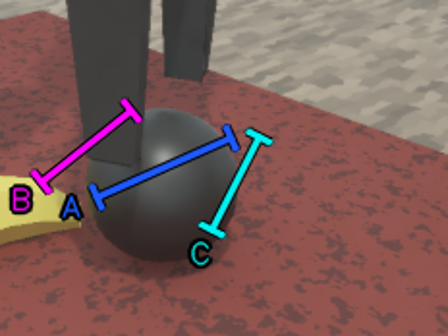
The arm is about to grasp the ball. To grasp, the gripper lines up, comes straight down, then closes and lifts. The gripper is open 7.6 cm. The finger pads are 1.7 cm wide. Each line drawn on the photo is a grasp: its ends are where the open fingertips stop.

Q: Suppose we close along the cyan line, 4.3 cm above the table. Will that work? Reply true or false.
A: false
